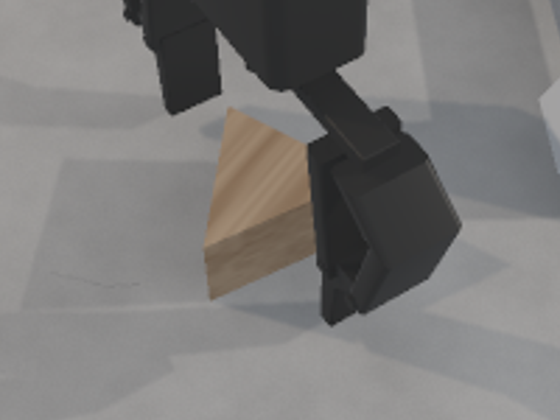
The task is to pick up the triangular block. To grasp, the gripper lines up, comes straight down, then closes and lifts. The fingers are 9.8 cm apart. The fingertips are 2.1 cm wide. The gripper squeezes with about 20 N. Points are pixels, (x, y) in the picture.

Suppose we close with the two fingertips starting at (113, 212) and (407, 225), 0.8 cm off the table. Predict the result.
It's held firmly, and lifts cleanly.
